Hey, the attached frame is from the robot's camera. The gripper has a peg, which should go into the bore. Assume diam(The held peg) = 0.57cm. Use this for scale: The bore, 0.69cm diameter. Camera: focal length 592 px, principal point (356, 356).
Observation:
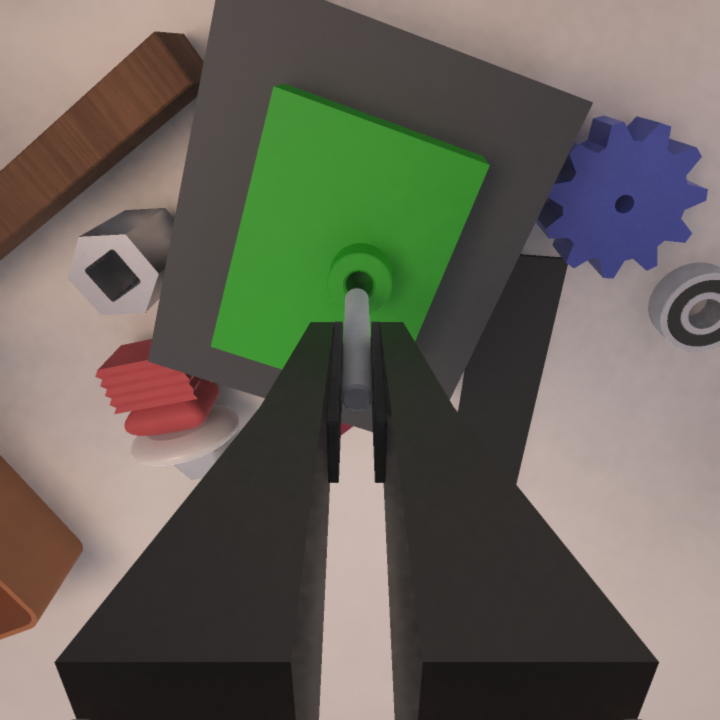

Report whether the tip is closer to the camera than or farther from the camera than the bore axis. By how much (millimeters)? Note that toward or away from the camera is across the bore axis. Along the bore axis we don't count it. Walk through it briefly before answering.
Tip at (356, 298), bore at (359, 285)
Gap along the axis ≈ 2.5 mm
Pushed straight in, it lands at (357, 294)
Its miss has a component of 9.5 px farther from the camera
Scale that way ≈ 3.79 px/mm
Offset = 9.5 / 3.79 = 2.5 mm
Answer: Farther, 2.5 mm
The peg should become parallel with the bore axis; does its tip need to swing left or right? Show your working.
Tip at (356, 298)
30 mm back along its center line: (356, 356)
If it were straight, that would be at (347, 353)
The difference has a component of 10.1 px right
At about 4.99 px/mm, that's 10.1 / 4.99 = 2.0 mm
Its rear end leans asin(2.0 / 30) = 4° that way, so its tip points left
Answer: Right
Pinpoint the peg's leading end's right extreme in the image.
(366, 299)
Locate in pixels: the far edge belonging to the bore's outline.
(356, 298)
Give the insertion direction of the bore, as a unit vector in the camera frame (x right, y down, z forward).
[0.06, -0.46, 0.89]
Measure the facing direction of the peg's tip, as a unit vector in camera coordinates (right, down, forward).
[0.00, -0.48, 0.88]
